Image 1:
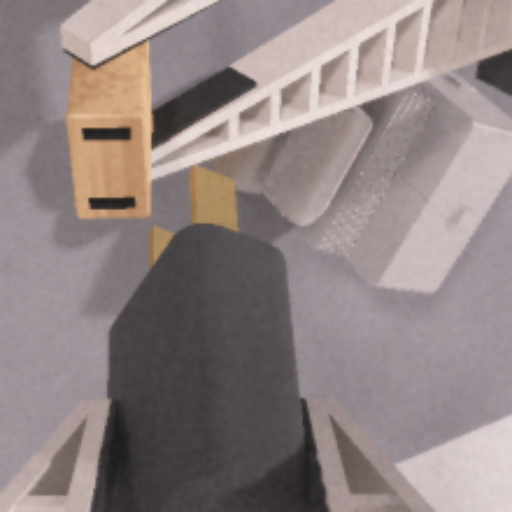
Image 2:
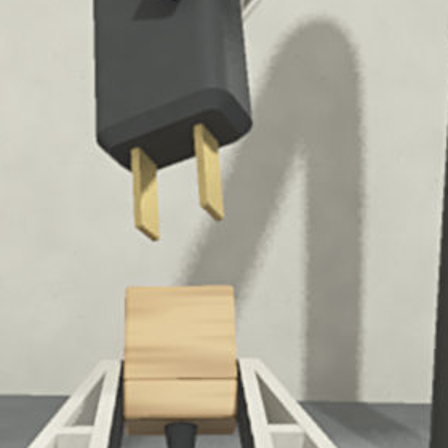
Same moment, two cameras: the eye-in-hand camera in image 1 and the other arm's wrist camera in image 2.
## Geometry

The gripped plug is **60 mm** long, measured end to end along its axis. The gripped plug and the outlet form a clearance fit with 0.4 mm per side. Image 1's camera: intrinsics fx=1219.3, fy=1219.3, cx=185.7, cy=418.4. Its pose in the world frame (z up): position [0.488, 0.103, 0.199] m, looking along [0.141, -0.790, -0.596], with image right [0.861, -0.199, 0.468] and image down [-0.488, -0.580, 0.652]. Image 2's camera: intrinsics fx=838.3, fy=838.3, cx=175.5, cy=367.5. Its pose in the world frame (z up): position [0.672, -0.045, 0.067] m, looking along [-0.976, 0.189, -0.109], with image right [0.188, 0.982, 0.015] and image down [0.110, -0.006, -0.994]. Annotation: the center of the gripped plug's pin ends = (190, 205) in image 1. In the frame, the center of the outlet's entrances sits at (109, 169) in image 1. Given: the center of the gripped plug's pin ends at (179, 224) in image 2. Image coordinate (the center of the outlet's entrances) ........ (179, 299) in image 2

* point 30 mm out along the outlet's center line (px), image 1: (101, 313)
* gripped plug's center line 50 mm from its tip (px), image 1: (202, 495)
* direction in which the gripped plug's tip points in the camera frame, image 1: [-0.02, -0.79, 0.61]
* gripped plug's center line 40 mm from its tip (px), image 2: (168, 39)
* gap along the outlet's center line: 8.4 mm
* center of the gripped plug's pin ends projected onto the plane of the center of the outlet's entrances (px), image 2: (179, 268)
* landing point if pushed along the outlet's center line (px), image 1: (190, 168)
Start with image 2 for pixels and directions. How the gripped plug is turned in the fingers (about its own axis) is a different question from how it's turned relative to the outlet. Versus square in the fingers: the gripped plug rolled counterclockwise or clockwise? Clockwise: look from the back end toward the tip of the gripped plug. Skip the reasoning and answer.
clockwise
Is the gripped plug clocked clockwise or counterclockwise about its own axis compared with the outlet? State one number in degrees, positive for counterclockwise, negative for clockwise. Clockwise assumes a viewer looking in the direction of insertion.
-28
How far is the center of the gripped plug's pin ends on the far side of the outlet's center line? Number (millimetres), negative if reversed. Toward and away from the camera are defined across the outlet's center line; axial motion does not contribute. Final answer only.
-11.9
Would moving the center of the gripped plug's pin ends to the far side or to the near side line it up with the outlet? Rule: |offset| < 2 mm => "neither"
far side
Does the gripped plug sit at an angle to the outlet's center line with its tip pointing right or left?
right
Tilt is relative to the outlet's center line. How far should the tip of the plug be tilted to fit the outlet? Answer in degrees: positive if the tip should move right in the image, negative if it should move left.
-2°
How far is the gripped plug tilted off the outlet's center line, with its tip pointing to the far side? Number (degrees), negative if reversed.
+1
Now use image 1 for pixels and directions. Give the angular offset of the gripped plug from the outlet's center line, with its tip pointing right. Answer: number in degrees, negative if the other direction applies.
-1
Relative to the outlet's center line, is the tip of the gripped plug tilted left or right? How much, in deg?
left, 1 degree
